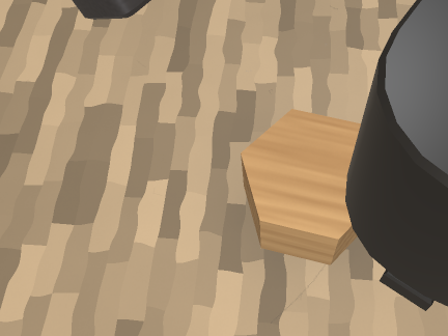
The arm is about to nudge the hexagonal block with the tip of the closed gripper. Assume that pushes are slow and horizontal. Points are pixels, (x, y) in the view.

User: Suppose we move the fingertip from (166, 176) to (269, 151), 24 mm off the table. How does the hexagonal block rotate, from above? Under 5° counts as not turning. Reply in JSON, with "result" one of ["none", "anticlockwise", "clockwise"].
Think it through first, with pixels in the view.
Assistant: In the view, it goes mostly right.
The center of mass is at (311, 186). Projected to the push's height, it's at (312, 178).
The push's line passes above the center of mass.
Pushing right, above the center of mass, turns it clockwise.
Answer: {"result": "clockwise"}
